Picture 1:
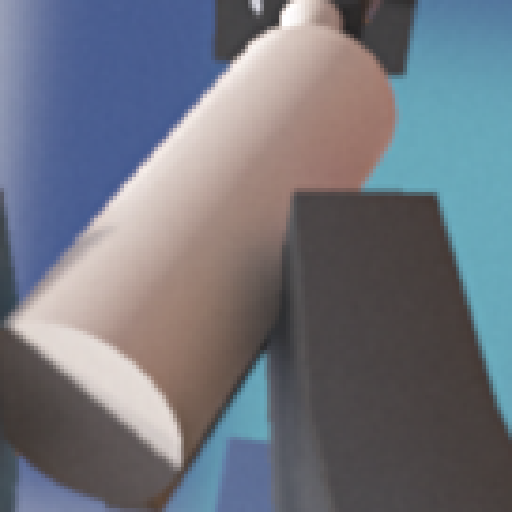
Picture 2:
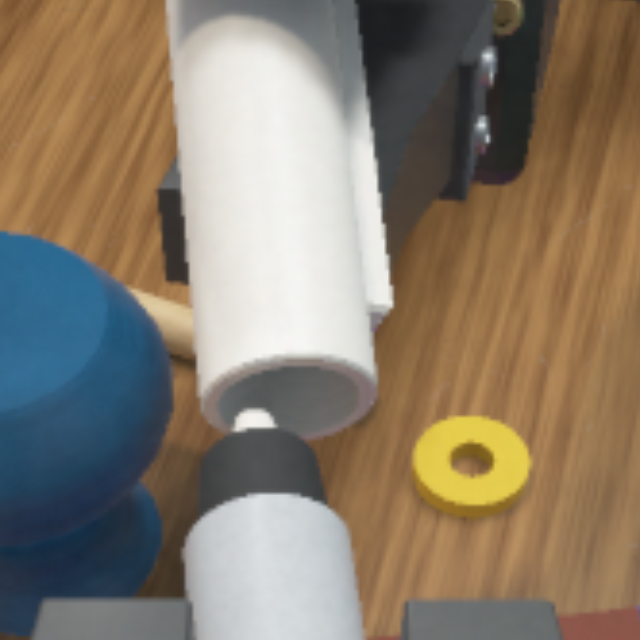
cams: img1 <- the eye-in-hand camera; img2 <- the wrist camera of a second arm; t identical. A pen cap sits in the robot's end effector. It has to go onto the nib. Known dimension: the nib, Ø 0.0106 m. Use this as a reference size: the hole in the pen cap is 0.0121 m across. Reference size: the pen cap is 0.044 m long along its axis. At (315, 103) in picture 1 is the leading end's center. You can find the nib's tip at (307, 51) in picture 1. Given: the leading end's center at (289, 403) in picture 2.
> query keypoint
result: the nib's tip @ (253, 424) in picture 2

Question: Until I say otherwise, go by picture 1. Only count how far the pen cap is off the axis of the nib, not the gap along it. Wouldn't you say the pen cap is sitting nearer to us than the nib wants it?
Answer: No
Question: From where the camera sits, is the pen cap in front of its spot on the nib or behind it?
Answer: behind
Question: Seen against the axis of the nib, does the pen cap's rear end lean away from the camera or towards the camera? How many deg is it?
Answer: 0°
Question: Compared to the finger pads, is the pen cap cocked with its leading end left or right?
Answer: Right
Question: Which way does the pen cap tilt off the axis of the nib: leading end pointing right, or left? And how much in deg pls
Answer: Right, 17°
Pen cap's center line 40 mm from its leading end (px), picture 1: (102, 382)
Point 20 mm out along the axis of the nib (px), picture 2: (236, 261)
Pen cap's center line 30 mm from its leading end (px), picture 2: (258, 96)
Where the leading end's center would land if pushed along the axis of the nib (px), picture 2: (293, 431)
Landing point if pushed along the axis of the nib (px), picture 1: (317, 84)
